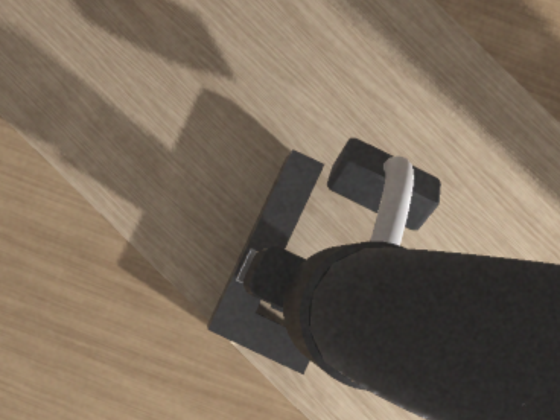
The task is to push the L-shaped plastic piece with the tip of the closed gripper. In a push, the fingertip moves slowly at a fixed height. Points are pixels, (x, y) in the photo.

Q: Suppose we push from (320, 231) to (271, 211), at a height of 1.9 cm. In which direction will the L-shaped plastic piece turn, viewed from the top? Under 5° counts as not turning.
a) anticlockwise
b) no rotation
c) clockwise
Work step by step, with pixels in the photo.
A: In the photo, it goes mostly left.
The center of mass is at (266, 271).
The push's line passes above the center of mass.
Pushing left, above the center of mass, turns it counterclockwise.
Answer: a
